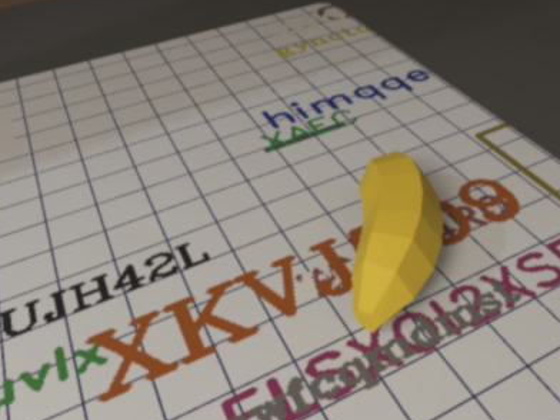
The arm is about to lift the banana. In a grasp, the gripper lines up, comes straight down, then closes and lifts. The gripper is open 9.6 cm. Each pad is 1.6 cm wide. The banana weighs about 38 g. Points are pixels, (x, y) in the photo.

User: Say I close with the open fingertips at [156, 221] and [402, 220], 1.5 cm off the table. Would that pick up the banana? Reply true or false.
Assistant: false
